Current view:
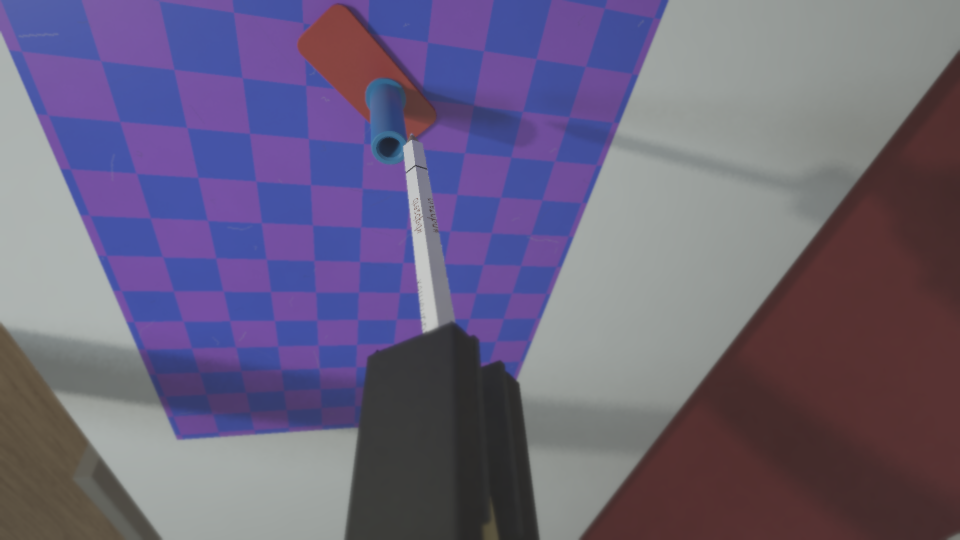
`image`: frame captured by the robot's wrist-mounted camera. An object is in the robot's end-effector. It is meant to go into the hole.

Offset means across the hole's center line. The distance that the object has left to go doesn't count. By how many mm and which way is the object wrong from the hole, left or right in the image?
8.3 mm right

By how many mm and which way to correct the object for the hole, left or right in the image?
8.3 mm left

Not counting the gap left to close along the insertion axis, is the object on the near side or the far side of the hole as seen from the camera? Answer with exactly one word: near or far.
near

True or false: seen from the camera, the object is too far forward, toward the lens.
True

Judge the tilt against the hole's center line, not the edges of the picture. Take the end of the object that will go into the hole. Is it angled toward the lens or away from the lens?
Away from the lens

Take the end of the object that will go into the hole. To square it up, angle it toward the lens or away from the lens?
Toward the lens
